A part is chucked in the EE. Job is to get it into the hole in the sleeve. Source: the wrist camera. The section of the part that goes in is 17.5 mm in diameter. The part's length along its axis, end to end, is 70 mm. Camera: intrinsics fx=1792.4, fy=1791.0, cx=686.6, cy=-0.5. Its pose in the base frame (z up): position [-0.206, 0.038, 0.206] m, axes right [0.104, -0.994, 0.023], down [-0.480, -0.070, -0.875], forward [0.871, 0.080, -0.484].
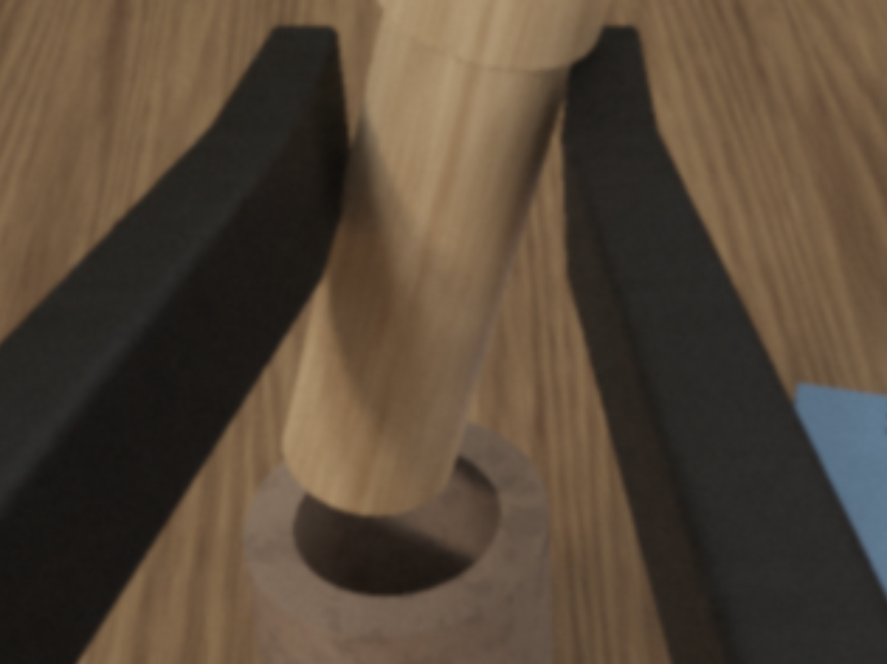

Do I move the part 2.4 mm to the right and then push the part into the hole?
Not yet. Swing the part's tail end 14 degrees to the left and 4 degrees further from the camera, pivoting on its tip. Then make that move, and slide it straight in.

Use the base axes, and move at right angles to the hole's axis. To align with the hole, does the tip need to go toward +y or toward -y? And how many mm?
2.1 mm -y

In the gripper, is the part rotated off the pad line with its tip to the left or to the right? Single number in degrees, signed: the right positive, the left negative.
-16

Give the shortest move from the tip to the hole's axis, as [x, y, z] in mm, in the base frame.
[1.4, -2.1, 0.0]

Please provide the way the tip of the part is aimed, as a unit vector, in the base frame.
[-0.01, 0.25, -0.97]

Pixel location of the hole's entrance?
(397, 517)

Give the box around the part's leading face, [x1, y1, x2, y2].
[283, 388, 452, 515]

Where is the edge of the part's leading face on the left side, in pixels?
(282, 445)

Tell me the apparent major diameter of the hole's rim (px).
209

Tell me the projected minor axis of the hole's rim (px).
149

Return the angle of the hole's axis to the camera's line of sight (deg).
45

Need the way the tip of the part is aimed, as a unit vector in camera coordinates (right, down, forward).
[-0.28, 0.83, 0.48]

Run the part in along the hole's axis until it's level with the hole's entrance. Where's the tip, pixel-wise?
(375, 524)
